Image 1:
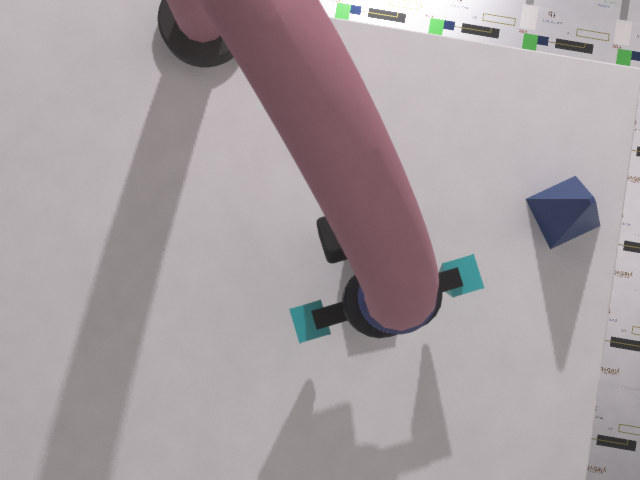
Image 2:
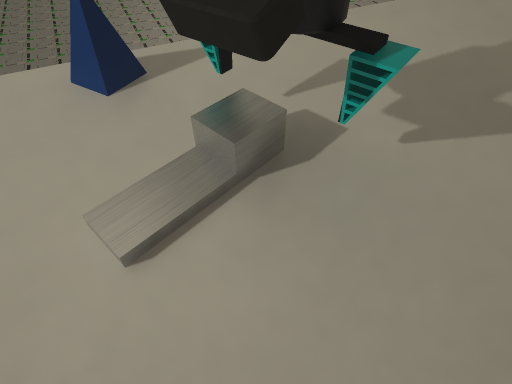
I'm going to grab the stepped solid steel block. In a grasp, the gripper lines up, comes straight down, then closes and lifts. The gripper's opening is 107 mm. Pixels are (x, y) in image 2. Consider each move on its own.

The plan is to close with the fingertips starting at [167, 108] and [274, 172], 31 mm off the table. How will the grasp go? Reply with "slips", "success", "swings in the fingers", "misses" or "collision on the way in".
success

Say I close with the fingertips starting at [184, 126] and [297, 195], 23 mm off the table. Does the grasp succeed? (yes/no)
yes

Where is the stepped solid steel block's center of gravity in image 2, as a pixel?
[217, 154]

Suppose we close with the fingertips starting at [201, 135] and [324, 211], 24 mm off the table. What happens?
A finger hits the stepped solid steel block on the way in.

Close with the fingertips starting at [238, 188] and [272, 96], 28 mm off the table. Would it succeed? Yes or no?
No

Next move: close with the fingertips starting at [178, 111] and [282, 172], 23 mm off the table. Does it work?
Yes.
